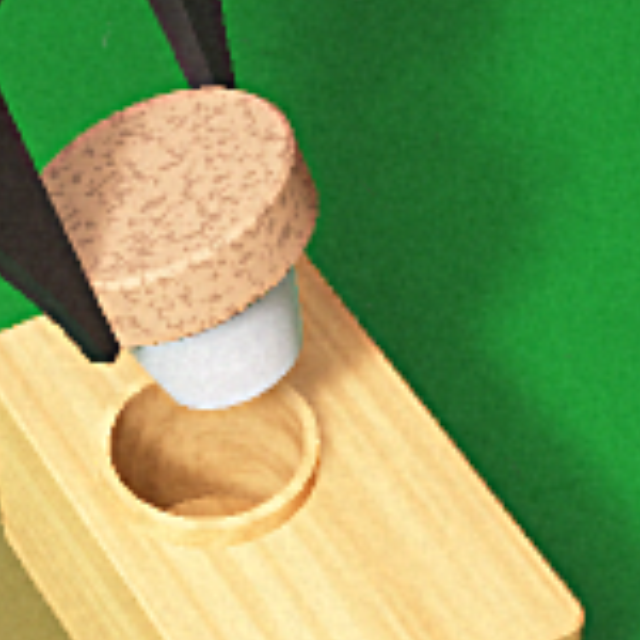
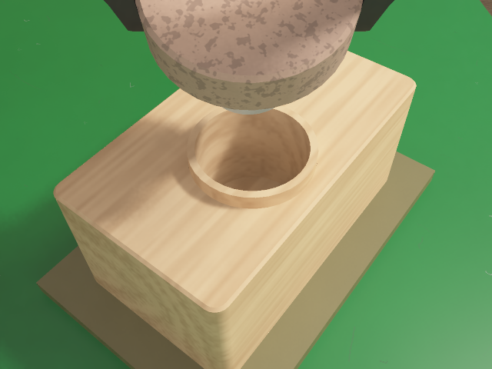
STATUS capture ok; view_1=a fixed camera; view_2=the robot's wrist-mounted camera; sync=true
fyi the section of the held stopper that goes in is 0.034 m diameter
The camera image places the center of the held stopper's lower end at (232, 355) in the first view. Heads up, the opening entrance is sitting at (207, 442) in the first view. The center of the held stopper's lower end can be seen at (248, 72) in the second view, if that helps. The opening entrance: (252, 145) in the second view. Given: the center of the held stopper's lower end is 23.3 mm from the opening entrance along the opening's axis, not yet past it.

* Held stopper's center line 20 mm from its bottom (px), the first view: (189, 263)
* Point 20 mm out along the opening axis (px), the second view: (252, 94)
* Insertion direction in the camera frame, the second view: [0.01, 0.63, 0.78]
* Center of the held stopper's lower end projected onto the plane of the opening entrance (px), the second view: (249, 132)
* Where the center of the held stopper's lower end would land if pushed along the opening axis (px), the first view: (237, 447)
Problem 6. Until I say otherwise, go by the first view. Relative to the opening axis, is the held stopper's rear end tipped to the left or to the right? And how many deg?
18° left
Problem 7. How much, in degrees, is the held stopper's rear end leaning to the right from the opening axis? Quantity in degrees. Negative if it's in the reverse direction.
-18
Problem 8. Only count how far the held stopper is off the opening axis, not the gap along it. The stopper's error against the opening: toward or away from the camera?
Toward
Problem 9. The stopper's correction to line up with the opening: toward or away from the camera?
Away
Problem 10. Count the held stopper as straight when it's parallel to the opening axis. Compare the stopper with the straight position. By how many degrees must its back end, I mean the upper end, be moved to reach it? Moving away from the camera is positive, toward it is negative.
-8°
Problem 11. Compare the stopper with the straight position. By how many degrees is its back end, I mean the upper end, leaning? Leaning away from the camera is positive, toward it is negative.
+8°
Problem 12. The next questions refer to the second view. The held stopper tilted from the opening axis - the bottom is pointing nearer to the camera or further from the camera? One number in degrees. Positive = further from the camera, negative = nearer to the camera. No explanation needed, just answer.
20
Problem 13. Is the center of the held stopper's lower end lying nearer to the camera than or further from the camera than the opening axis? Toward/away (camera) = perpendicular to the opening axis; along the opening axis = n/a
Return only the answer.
Further
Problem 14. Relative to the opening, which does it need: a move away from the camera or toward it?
toward
